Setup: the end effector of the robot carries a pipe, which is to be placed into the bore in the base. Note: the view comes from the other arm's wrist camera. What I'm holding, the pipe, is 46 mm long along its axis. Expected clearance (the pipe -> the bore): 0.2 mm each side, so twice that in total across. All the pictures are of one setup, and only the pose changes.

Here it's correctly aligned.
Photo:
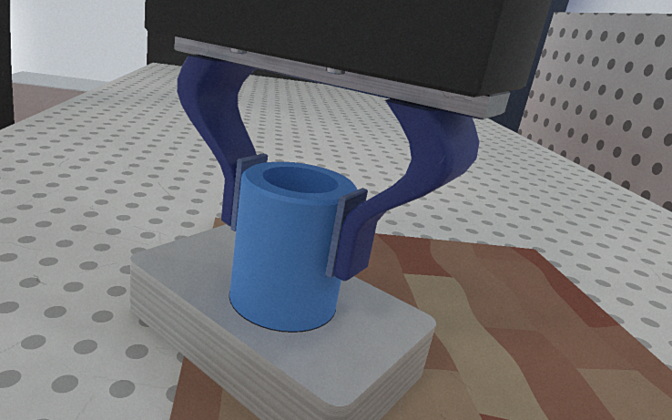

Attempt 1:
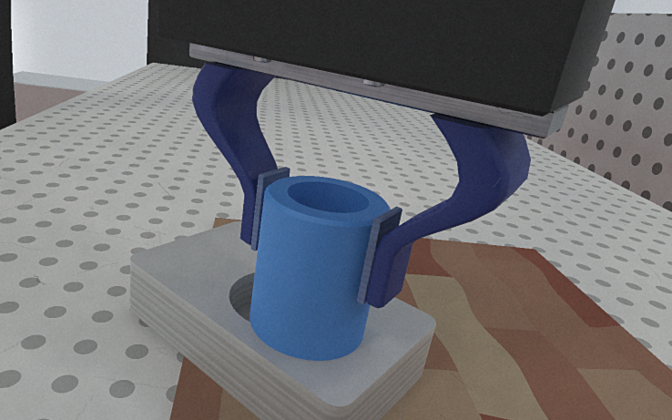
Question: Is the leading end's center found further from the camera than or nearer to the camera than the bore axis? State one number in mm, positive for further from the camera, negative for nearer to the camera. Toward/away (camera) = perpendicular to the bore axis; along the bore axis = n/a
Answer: -12.0
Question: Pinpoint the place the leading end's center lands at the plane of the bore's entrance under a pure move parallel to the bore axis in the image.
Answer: (306, 322)
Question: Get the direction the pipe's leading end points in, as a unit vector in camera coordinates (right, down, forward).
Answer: [-0.12, 0.93, 0.35]
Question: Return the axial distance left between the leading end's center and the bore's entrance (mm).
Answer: 0.4 mm

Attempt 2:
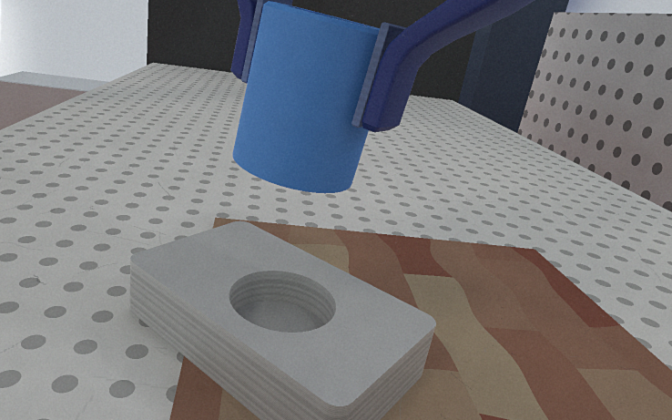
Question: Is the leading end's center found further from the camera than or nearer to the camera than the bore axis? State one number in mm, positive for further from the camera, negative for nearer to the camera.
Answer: -4.9
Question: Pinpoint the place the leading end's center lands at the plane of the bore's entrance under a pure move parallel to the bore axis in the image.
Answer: (273, 304)
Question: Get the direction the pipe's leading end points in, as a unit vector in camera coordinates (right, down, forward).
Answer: [-0.23, 0.90, 0.37]
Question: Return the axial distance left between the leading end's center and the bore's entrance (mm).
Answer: 51.7 mm

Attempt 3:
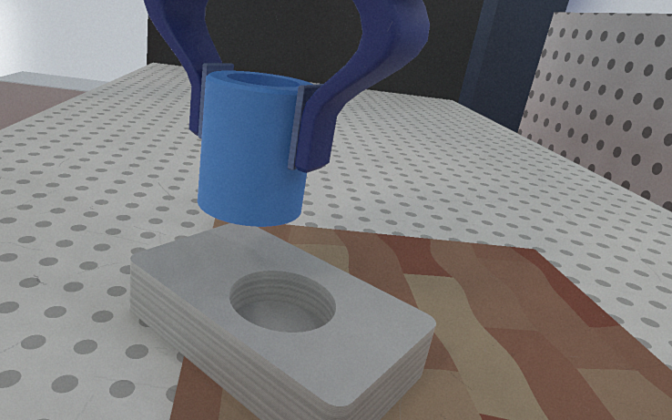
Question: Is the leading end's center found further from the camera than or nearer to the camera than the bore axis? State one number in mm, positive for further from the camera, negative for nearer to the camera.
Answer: 15.8
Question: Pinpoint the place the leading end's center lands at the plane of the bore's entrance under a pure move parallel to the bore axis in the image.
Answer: (242, 270)
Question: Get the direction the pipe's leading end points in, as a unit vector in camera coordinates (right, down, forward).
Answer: [-0.12, 0.93, 0.35]
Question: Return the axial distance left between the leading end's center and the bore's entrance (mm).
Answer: 28.6 mm

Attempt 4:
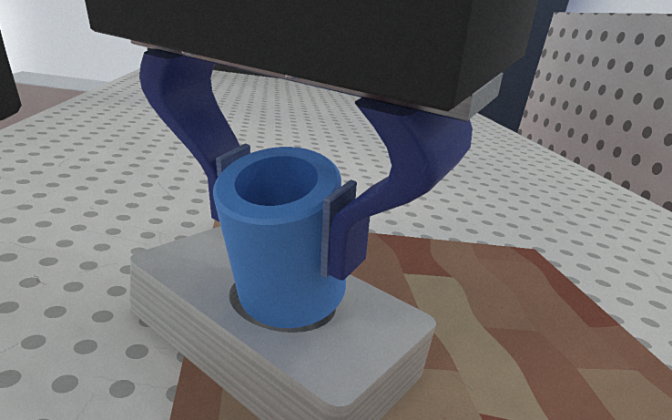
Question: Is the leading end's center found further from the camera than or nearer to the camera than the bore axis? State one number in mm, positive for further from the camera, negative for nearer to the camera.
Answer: -0.6
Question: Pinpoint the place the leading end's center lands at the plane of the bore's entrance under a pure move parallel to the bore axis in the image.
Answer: (288, 300)
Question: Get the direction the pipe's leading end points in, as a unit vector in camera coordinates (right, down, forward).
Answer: [0.11, 0.79, 0.60]
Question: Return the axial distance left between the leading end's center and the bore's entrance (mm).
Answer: 7.2 mm

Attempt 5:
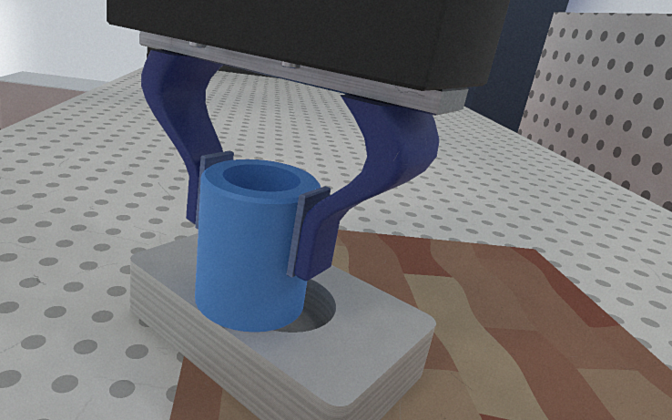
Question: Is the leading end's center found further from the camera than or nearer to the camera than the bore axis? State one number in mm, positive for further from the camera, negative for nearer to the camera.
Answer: -3.0
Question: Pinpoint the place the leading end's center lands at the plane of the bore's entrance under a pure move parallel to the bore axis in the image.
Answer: (249, 298)
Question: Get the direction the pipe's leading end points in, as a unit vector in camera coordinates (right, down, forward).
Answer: [-0.11, 0.93, 0.36]
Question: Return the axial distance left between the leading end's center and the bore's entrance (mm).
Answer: 0.5 mm

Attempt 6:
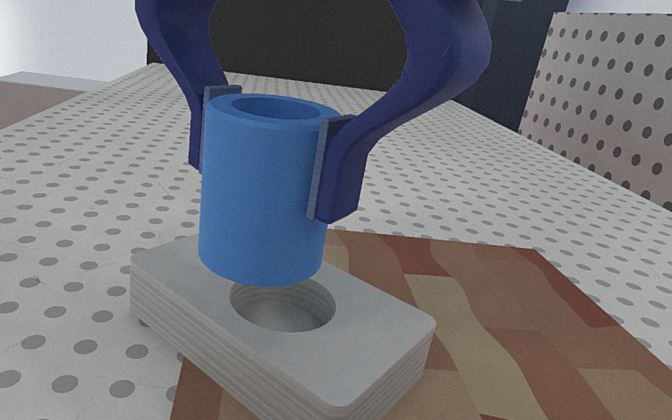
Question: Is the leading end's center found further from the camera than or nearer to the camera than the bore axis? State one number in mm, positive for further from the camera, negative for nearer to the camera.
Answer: -16.0
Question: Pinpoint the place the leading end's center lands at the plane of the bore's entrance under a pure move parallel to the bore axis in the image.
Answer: (251, 321)
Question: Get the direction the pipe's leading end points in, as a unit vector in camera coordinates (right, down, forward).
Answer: [-0.11, 0.92, 0.37]
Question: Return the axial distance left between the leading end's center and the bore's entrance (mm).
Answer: 26.1 mm

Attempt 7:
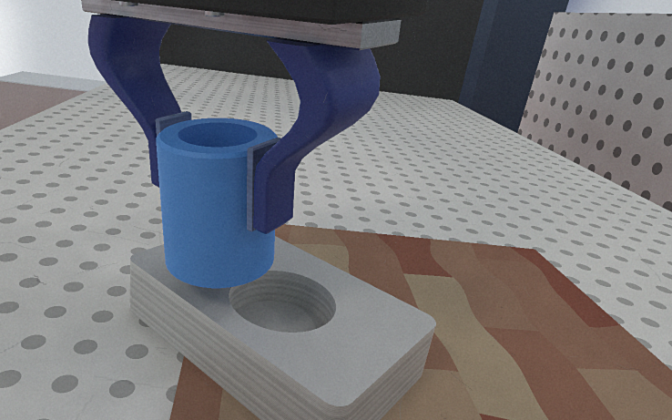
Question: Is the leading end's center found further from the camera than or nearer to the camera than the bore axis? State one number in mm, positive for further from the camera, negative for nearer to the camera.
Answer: 3.9
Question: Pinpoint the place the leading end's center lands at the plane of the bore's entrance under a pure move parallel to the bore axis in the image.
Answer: (217, 285)
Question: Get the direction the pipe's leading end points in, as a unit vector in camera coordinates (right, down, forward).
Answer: [-0.04, 0.91, 0.42]
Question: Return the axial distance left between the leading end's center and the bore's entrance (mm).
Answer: 12.3 mm
